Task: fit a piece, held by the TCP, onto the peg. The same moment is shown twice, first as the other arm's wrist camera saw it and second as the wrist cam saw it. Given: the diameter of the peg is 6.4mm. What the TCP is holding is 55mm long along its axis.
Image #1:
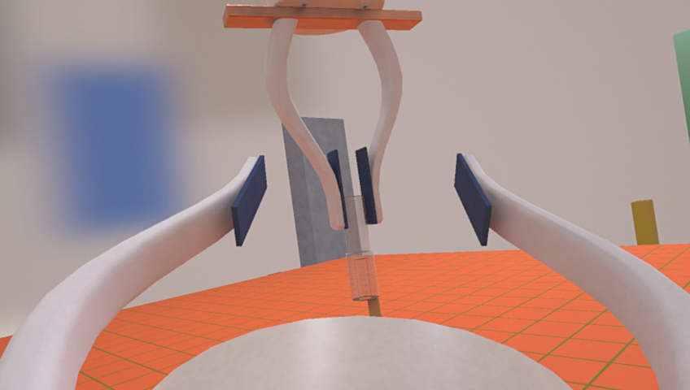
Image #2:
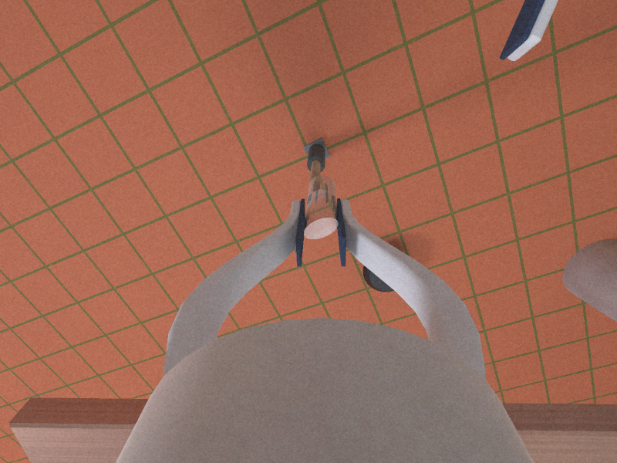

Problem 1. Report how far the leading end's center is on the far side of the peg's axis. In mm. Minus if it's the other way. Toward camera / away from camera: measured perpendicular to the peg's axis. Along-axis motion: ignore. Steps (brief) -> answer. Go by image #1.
Image #1: leading end at [365, 298], peg at [373, 298]
Image #2: leading end at [321, 187], peg at [314, 186]
Let g be the gap along the axis, d the offset away from image #1's camera, and s the offset to the right in image #1
s ≈ -4.0 mm
In image #1 it looks 0.8 mm out along the axis: 0.98 g + 0.19 d = 0.8
In image #2 it looks 0.2 mm out along the axis: 0.32 g + 0.9 d - 0.31 s = 0.2
Solving: g = 1.1 mm, d = -1.6 mm
Final answer: -1.6
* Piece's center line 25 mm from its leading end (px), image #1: [359, 251]
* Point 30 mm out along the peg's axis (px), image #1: [365, 243]
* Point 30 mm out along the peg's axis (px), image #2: [313, 205]
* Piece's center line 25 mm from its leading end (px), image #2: [321, 203]
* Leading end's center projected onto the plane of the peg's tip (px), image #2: [321, 186]
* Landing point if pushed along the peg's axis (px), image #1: [365, 300]
